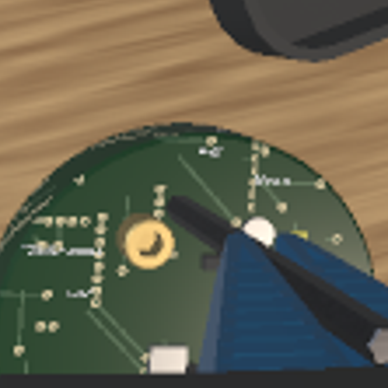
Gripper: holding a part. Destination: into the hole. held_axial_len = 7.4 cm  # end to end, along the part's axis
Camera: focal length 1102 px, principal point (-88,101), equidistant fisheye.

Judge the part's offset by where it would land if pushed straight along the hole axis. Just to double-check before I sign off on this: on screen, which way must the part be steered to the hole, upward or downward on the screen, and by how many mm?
Downward, 9 mm
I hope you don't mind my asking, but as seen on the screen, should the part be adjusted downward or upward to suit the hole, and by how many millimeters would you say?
Downward, 9 mm
